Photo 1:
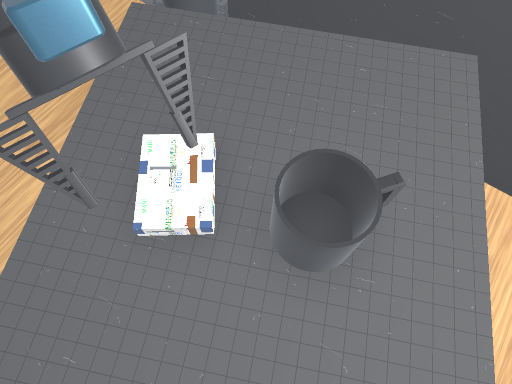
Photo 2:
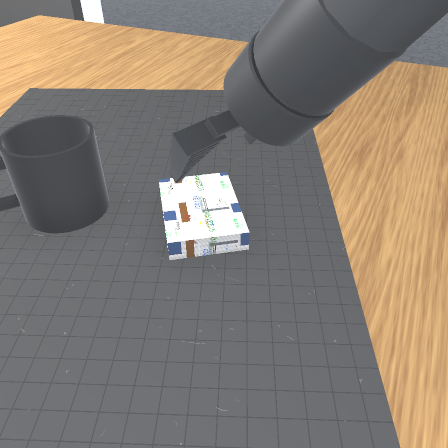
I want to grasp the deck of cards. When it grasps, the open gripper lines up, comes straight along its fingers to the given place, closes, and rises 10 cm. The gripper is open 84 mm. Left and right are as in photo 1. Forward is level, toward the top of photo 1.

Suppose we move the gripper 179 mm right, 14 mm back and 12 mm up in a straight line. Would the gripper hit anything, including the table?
Yes.
